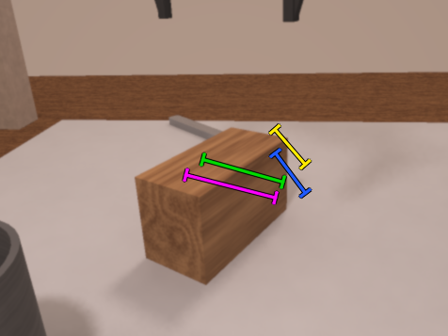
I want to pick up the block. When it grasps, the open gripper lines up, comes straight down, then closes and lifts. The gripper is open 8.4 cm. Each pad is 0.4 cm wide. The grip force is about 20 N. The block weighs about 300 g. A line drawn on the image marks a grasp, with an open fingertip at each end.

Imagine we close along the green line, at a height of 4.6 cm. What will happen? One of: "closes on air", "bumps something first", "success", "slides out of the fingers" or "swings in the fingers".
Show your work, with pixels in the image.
Open fingertips: [202, 159] and [282, 182]
Way in: clear.
The fingers overlap it by 2.4 cm from their tips.
Width at the pads: 5.8 cm
Once gripped, the pads press on it head-on.
Weight: about 300 g
Center of mass: [220, 195], 2.9 cm horizontally from the middle of where it's gripped
The pads can hold that.
Answer: success
